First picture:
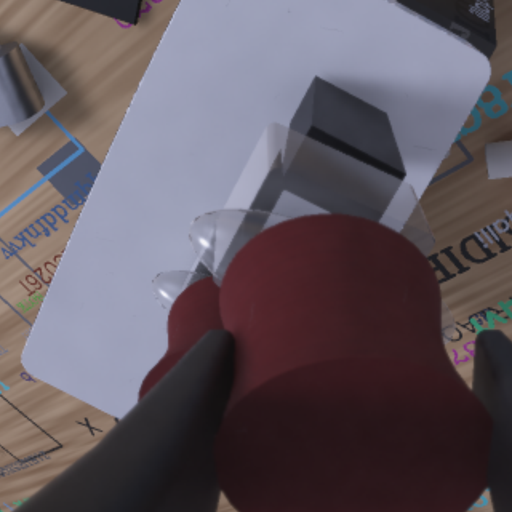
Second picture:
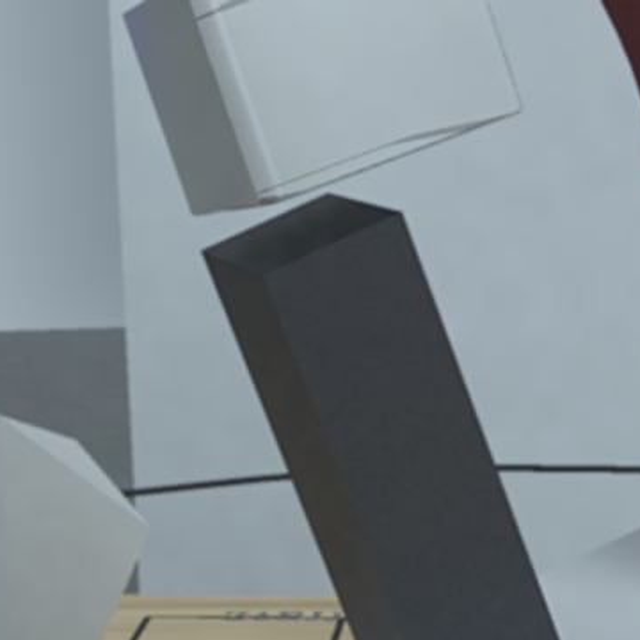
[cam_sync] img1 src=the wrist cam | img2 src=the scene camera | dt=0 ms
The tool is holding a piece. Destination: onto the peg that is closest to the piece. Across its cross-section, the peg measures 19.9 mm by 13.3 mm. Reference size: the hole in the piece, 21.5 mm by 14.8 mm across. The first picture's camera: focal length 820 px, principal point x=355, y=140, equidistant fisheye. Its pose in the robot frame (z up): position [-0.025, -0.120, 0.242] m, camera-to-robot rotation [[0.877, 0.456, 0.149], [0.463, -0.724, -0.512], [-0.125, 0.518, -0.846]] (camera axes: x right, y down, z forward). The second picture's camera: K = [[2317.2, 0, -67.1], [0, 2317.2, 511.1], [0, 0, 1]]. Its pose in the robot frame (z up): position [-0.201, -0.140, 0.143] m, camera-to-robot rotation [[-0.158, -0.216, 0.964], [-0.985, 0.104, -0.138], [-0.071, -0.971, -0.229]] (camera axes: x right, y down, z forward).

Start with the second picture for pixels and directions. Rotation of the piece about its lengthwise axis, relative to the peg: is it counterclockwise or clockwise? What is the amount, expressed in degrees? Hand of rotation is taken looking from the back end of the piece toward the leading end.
0°

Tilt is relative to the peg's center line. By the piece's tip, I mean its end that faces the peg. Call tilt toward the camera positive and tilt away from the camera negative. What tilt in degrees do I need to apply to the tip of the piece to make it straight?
-8°

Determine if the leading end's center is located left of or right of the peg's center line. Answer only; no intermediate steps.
right

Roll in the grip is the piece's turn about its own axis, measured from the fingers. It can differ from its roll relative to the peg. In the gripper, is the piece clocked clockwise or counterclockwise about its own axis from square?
clockwise

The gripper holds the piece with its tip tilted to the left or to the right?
The tip is tilted to the left.

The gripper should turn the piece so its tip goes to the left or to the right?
So the tip goes to the right.

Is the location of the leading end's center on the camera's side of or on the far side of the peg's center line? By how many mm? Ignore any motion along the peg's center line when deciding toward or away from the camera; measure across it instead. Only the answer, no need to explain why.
1.1 mm to the camera's side

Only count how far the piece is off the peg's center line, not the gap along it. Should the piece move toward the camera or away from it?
away

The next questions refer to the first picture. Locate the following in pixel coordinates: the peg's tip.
x=342, y=180

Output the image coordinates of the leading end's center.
x=315, y=206

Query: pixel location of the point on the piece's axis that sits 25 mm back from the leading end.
x=327, y=278

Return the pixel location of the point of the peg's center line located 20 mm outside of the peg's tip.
x=344, y=217

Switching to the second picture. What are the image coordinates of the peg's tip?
x=296, y=231

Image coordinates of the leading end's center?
x=348, y=167

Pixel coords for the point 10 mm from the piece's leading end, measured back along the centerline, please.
x=311, y=58

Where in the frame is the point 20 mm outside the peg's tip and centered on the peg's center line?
x=216, y=21

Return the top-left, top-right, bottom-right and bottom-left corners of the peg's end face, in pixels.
x=200, y=250, x=327, y=192, x=402, y=211, x=262, y=275

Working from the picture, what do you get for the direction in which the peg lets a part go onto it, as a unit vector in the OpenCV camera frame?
[0.39, 0.88, 0.26]

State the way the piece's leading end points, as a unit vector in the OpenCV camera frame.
[0.34, 0.93, 0.13]

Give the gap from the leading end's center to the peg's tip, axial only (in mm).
4.0

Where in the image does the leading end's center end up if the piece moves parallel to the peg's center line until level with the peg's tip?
x=363, y=208

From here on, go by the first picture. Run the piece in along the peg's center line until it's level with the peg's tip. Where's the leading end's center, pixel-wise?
x=315, y=199
